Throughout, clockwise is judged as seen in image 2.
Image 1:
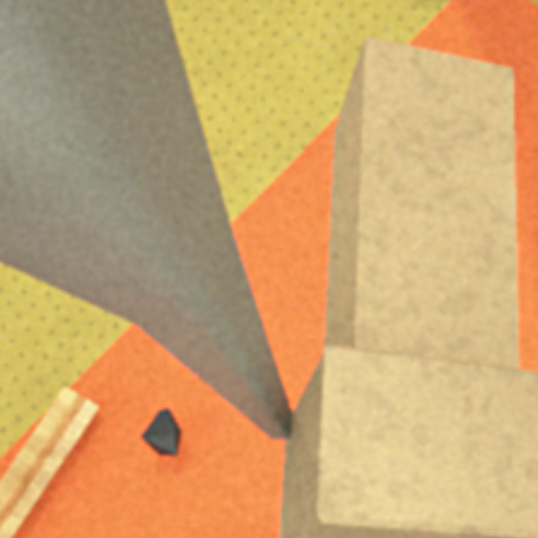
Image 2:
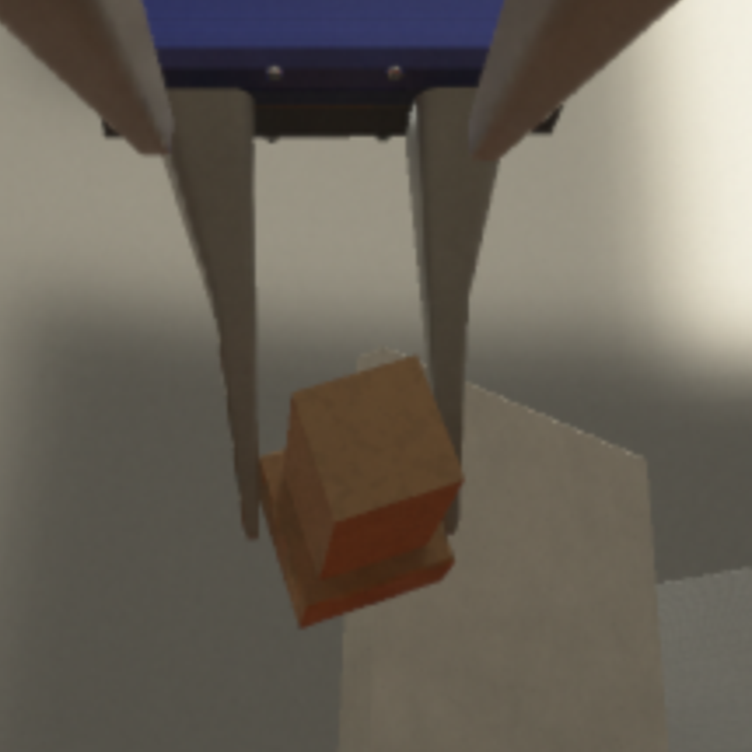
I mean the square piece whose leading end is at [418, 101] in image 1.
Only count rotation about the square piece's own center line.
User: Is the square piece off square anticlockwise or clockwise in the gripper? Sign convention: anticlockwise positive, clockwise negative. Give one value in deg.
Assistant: 17
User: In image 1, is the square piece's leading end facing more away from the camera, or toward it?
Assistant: Away
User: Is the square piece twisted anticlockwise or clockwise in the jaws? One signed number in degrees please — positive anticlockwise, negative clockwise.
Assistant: 17
